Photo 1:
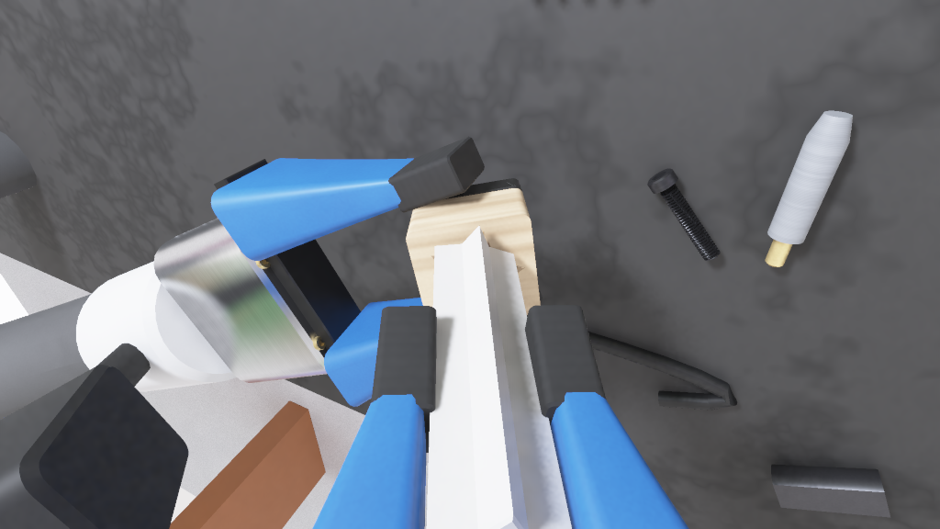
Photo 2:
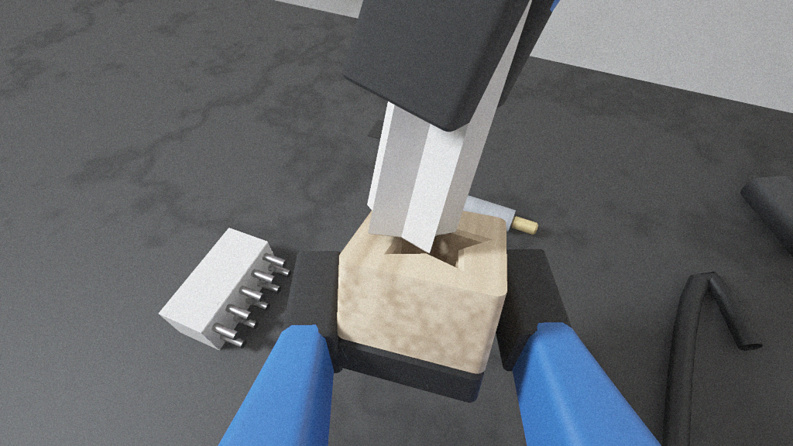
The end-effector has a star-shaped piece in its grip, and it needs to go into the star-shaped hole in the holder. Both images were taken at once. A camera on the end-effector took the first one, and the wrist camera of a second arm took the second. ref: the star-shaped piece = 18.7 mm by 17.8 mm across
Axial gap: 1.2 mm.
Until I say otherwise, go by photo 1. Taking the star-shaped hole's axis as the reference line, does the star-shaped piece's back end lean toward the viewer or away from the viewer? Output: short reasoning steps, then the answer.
Tip at (472, 259)
50 mm back along its center line: (488, 452)
If it were straight, that would be at (476, 428)
The difference has a component of 26.1 px away from the viewer
At about 4.61 px/mm, that's 26.1 / 4.61 = 5.7 mm
Its back end leans asin(5.7 / 50) = 7° that way, so its tip points toward the viewer
Answer: away

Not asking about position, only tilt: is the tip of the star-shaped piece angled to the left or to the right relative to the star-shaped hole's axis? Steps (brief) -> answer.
Tip at (472, 259)
50 mm back along its center line: (488, 452)
If it were straight, that would be at (476, 428)
The difference has a component of 11.5 px to the right
At about 6.77 px/mm, that's 11.5 / 6.77 = 1.7 mm
Its back end leans asin(1.7 / 50) = 2° that way, so its tip points to the left
Answer: left

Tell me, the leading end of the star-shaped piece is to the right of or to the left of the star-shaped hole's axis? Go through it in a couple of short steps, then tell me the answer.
Tip at (472, 259), star-shaped hole at (476, 275)
Gap along the axis ≈ 1.2 mm
Pushed straight in, it lands at (472, 257)
Its miss has a component of 3.0 px to the left
Scale that way ≈ 4.11 px/mm
Offset = 3.0 / 4.11 = 0.7 mm
Answer: left

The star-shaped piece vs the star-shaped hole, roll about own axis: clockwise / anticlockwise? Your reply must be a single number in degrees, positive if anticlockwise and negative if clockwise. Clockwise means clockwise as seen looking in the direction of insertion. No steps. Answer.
0

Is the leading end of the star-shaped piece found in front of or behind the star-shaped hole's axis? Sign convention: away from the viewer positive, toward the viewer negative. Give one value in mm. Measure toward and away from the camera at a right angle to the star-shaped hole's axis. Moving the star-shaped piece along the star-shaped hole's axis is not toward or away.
-5.1

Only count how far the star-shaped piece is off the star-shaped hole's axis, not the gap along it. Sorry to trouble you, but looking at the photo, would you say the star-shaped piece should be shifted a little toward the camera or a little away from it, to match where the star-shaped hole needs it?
away
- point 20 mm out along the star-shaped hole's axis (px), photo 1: (477, 324)
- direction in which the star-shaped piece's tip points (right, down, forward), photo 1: [-0.03, -0.59, 0.81]
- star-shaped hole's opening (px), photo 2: (432, 236)
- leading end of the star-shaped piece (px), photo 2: (407, 226)
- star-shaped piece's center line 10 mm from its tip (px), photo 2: (419, 179)
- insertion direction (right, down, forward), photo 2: [-0.09, 0.89, 0.46]
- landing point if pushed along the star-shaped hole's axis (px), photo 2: (406, 231)
